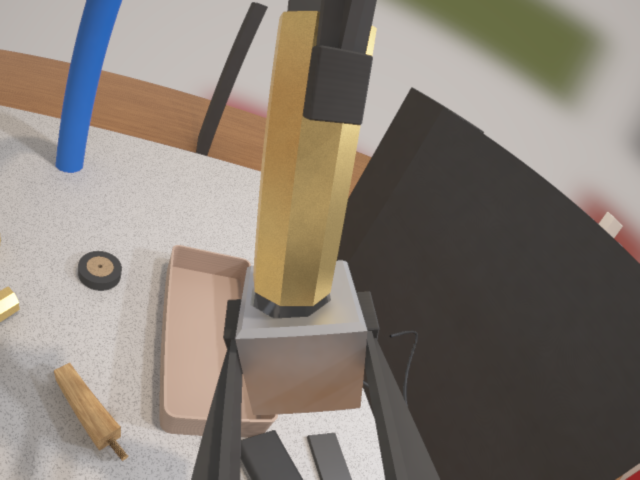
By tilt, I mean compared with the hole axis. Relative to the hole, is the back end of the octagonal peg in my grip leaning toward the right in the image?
Yes

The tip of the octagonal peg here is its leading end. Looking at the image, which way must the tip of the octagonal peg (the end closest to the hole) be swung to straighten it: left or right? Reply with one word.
right

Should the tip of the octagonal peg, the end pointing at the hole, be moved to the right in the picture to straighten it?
Yes

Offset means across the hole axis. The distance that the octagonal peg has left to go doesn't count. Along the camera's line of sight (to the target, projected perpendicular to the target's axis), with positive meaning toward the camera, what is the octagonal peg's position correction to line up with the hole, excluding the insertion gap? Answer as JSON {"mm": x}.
{"mm": -1.8}
